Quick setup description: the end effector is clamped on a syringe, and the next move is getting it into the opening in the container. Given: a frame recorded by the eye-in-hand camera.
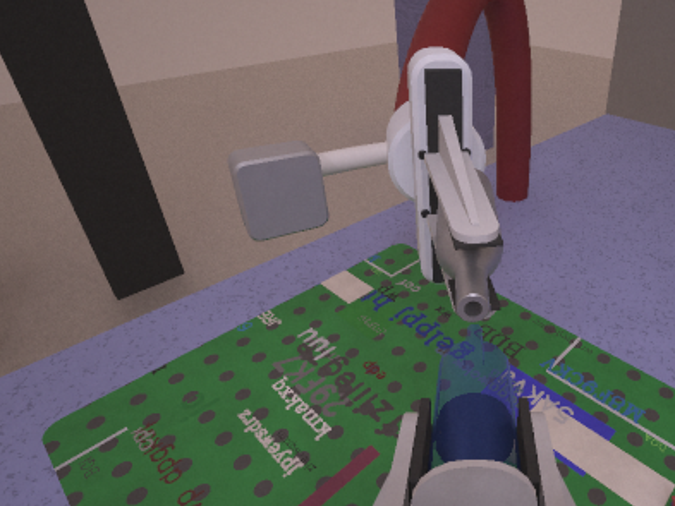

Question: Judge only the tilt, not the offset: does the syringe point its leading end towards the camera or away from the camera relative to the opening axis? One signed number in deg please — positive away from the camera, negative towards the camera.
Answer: 7

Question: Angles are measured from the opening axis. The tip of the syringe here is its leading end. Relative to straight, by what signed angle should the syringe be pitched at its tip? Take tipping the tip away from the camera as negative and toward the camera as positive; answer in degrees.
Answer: +7°

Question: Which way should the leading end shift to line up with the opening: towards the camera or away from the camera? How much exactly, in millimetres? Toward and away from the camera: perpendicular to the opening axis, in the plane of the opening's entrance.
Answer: 0.0 mm
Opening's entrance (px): (473, 309)
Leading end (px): (474, 330)
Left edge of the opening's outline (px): (463, 309)
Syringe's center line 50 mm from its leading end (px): (474, 454)
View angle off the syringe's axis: 32 deg
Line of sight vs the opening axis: 36 deg

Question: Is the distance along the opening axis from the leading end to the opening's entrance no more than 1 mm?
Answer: No
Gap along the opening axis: 11.0 mm
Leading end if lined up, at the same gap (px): (474, 330)
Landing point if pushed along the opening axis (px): (473, 309)
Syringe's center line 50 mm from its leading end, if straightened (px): (483, 473)
